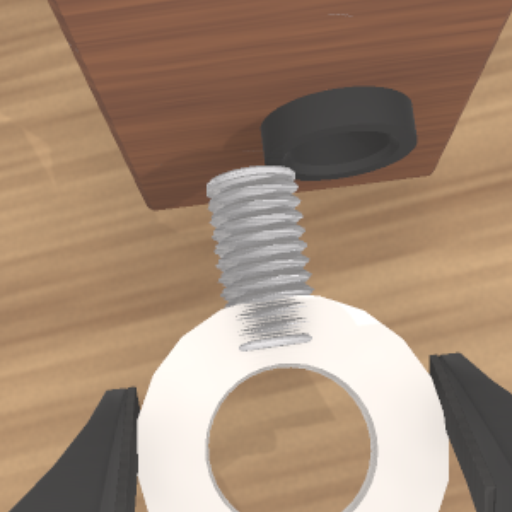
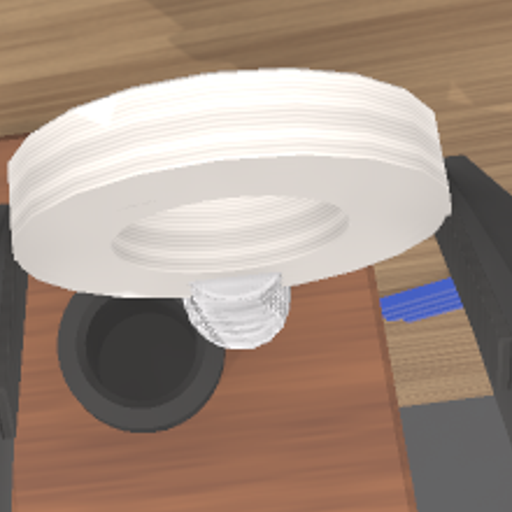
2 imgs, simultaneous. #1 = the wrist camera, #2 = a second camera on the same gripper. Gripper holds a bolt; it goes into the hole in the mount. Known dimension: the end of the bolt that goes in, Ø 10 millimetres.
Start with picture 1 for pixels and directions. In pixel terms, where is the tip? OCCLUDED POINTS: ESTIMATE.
(250, 178)

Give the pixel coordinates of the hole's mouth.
(340, 154)

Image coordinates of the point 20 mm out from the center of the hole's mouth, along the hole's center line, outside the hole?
(367, 344)

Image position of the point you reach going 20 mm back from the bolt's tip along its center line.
(277, 364)

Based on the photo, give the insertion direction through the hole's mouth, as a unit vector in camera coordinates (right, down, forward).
[-0.11, -0.98, 0.18]

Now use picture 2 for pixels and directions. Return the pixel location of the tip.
(237, 298)

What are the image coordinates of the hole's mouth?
(140, 342)

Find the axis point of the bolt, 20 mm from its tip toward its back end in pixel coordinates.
(229, 234)

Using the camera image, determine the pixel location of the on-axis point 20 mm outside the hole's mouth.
(122, 299)

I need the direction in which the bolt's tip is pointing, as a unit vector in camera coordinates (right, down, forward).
[0.12, 0.39, 0.91]

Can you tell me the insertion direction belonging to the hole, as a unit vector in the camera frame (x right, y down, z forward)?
[0.09, 0.34, 0.94]

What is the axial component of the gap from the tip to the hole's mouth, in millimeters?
0.4

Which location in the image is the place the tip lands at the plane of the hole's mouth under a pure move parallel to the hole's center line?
(237, 299)

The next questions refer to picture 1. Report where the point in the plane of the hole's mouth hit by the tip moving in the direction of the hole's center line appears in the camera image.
(249, 175)

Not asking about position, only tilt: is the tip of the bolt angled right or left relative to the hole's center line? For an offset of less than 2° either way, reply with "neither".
neither

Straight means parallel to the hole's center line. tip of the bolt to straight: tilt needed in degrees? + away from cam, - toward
+3°

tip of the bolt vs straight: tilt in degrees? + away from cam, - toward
-3°

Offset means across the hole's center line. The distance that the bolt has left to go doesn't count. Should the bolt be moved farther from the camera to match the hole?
No

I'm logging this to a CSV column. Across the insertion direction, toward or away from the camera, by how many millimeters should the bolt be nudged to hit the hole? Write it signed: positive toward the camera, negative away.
2.3

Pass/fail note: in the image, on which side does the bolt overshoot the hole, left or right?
Left

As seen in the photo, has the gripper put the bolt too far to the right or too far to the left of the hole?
It has put it too far to the left.
